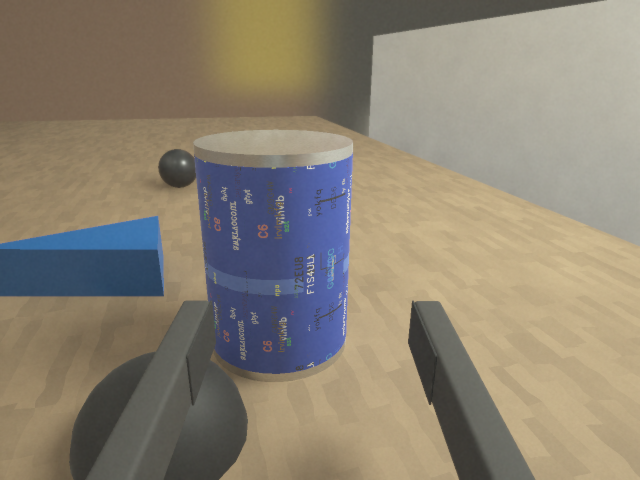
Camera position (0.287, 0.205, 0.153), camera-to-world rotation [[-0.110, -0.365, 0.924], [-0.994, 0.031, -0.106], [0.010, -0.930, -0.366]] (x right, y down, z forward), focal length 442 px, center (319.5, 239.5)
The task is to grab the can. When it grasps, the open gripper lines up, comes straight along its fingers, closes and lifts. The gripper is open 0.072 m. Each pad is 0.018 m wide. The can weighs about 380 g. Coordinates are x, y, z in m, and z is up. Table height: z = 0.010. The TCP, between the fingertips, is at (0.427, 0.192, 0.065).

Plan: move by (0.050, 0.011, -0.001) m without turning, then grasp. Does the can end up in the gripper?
No
